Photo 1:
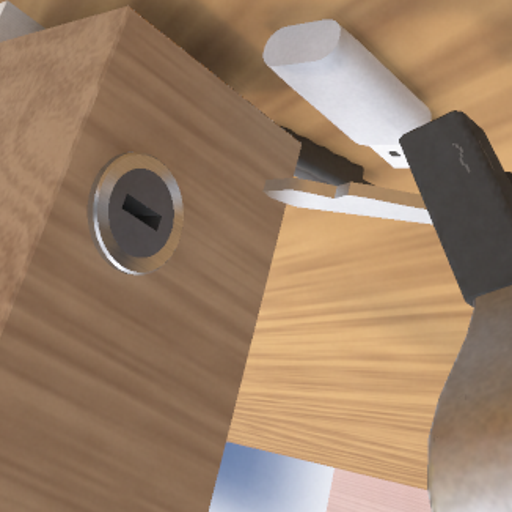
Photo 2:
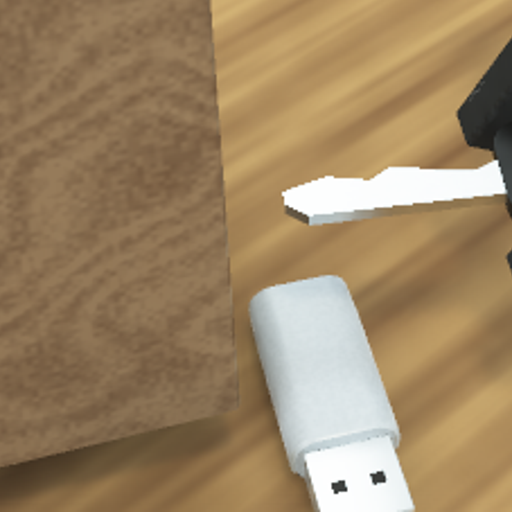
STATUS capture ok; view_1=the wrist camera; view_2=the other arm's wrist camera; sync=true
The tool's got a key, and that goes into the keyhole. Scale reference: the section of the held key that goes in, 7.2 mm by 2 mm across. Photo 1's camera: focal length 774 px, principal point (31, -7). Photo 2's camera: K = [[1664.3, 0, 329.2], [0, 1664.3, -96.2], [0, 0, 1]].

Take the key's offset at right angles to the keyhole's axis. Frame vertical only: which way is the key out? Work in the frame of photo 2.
Toward the bottom

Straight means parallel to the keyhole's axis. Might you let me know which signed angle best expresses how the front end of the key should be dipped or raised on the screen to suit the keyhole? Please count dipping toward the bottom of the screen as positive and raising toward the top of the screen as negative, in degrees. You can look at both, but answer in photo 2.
+5°

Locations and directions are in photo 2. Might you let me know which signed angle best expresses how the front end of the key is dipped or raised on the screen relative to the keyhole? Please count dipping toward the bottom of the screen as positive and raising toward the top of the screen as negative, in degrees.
-5°

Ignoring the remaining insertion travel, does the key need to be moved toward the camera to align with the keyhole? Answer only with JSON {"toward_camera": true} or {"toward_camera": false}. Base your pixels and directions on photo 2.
{"toward_camera": false}

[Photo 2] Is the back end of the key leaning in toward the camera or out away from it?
toward

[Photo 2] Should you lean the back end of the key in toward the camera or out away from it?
away
